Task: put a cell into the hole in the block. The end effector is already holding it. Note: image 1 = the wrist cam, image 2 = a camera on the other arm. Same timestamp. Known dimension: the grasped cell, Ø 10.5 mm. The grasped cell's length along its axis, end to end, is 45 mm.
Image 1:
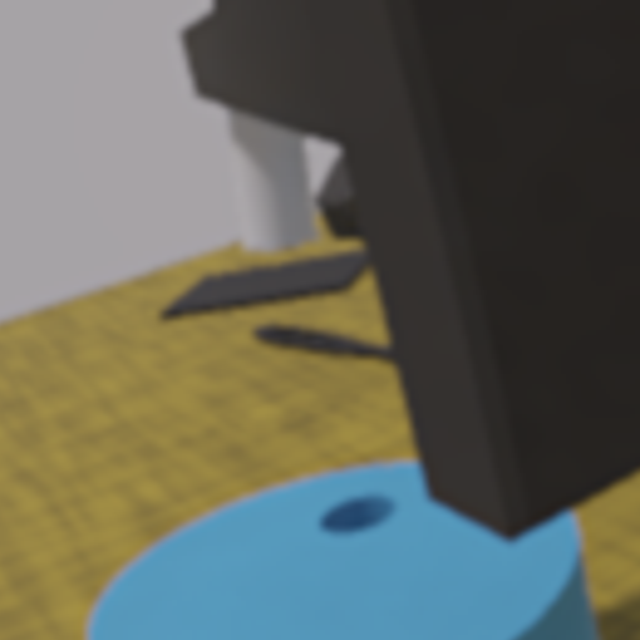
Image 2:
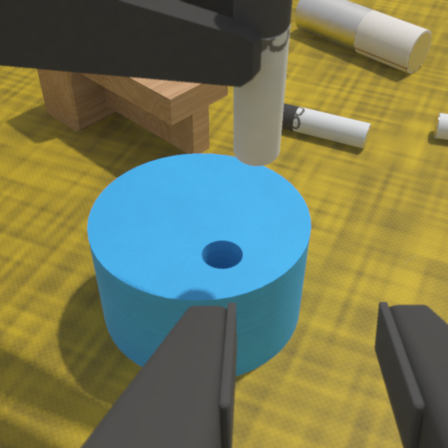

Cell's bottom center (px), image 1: [281, 245]
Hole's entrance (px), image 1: [357, 514]
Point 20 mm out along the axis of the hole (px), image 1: [324, 388]
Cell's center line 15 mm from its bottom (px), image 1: [267, 141]
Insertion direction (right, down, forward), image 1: [0.25, 0.96, 0.10]
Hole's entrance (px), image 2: [222, 254]
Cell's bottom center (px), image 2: [256, 150]
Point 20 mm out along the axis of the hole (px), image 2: [222, 197]
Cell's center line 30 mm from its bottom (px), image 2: [261, 31]
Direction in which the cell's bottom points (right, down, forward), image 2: [0.01, 0.54, 0.84]
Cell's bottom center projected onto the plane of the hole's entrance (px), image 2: [250, 272]
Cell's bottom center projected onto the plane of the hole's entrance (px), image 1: [345, 487]

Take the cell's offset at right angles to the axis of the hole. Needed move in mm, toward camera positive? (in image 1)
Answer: 10.4 mm

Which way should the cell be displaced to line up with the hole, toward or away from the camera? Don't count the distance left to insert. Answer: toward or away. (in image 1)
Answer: toward

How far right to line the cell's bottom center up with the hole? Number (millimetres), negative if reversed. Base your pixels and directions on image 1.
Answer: 0.7

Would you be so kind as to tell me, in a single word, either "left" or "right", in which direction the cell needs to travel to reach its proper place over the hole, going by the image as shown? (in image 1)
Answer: right

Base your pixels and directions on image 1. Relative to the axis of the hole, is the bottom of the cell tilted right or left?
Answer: Left

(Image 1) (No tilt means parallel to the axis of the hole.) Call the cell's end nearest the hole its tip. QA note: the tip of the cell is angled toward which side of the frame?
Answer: Left

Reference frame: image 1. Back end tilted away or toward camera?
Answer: away
